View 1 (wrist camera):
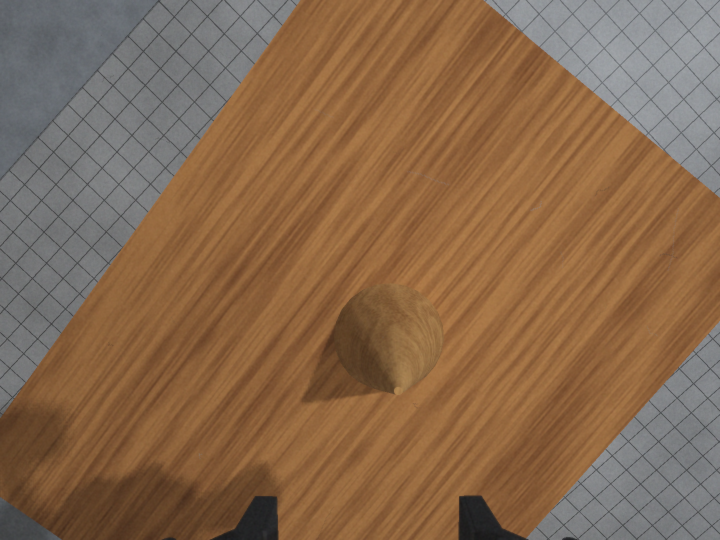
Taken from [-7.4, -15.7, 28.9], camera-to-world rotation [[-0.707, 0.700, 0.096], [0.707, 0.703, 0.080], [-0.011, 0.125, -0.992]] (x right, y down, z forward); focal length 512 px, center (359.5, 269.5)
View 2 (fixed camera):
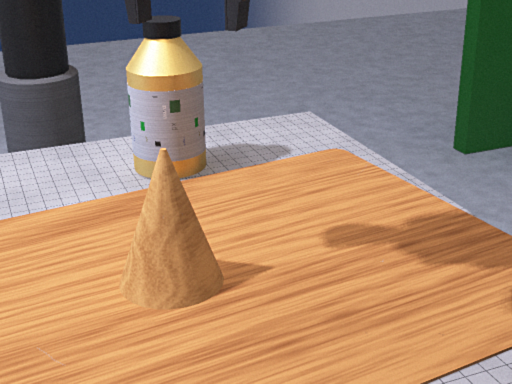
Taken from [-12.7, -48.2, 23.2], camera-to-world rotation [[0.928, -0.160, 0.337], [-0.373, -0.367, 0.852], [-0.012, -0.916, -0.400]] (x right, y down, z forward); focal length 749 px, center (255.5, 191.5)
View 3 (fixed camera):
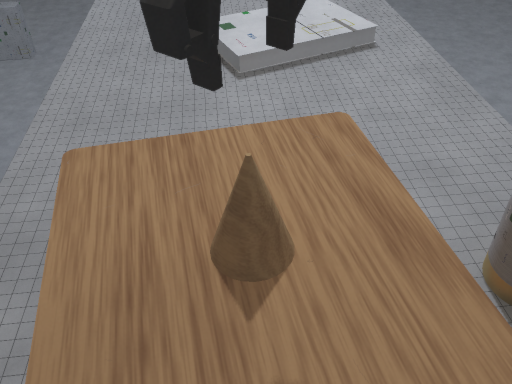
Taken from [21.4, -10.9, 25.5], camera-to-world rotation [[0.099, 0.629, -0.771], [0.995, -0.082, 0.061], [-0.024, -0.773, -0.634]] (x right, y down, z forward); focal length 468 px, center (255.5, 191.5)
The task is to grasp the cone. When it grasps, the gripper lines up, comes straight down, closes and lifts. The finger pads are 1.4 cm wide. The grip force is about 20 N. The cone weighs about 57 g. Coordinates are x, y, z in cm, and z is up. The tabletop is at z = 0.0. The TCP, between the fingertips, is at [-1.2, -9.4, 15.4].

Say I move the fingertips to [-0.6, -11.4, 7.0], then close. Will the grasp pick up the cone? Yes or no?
No

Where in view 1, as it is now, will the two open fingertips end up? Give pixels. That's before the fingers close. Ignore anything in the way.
[267, 382] and [382, 381]
